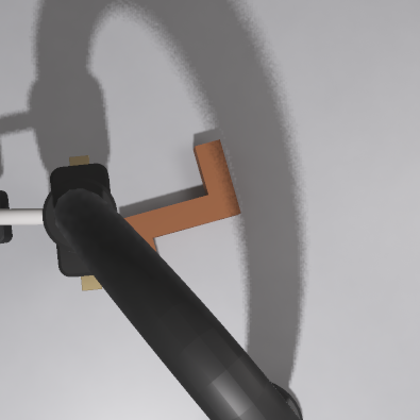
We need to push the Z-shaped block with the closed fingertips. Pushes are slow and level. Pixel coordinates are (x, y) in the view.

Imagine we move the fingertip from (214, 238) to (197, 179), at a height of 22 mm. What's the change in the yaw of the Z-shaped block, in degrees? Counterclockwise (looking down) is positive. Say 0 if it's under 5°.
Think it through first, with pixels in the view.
In the view, it goes mostly up.
The center of mass is at (179, 217).
The push's line passes right of the center of mass.
Pushing up, right of the center of mass, turns it counterclockwise.
Answer: 33
